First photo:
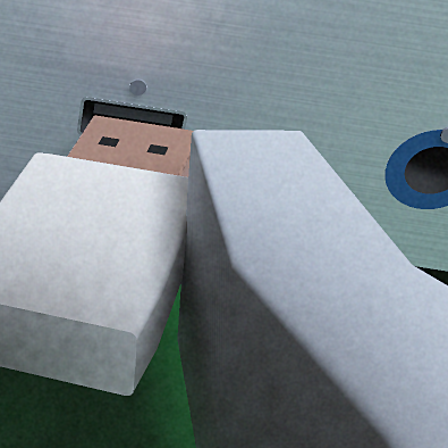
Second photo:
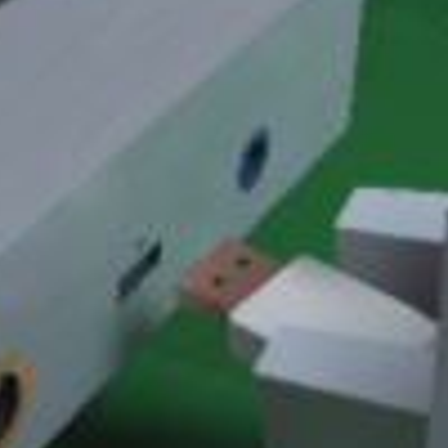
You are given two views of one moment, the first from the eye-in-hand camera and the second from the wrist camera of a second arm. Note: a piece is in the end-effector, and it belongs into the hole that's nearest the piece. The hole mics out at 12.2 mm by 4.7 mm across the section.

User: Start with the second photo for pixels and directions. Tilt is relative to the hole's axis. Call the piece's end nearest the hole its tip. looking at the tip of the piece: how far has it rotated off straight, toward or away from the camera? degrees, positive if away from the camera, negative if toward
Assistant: +9.9°
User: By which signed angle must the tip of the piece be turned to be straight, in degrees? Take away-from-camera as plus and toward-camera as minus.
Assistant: -9.9°
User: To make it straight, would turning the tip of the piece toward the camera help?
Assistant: Yes
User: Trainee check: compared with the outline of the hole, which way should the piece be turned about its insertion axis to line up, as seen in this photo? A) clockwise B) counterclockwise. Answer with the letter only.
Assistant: A
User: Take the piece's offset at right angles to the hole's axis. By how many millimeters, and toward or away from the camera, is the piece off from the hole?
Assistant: 1 mm toward the camera.
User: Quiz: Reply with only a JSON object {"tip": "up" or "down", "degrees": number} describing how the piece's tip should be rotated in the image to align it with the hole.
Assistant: {"tip": "down", "degrees": 6.4}
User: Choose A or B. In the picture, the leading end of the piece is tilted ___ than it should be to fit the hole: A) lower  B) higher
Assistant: B
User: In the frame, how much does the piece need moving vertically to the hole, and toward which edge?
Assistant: 4 mm, toward the bottom edge
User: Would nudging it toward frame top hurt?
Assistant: Yes
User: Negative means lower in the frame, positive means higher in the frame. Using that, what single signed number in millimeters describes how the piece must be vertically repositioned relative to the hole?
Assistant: -4 mm
